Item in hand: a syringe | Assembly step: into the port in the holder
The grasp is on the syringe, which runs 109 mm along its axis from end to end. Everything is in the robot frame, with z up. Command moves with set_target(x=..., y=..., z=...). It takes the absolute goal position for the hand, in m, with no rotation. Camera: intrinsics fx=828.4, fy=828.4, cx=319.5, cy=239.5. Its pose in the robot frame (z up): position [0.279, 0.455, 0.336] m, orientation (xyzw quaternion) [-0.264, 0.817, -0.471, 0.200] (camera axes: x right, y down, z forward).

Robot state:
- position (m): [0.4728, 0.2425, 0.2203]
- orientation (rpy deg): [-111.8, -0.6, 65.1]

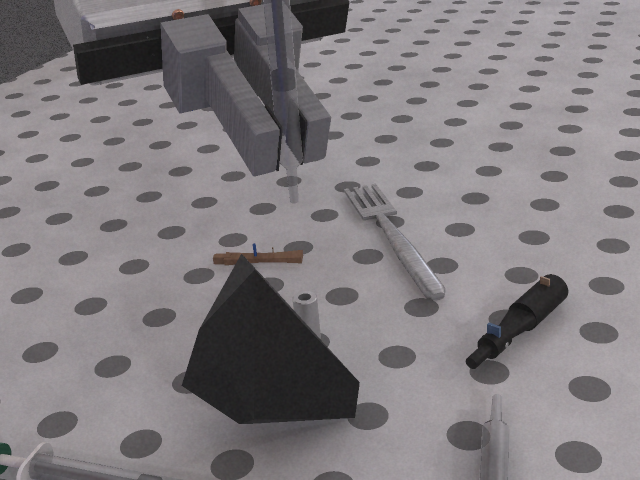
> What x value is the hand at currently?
0.4728

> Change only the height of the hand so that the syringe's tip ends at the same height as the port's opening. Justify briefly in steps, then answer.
Now at [0.4728, 0.2425, 0.2203]
Move by [0.0000, 0.0000, -0.0425]
x: 0.4728 + 0.0000 = 0.4728
y: 0.2425 + 0.0000 = 0.2425
z: 0.2203 - 0.0425 = 0.1778
Answer: set_target(x=0.4728, y=0.2425, z=0.1778)
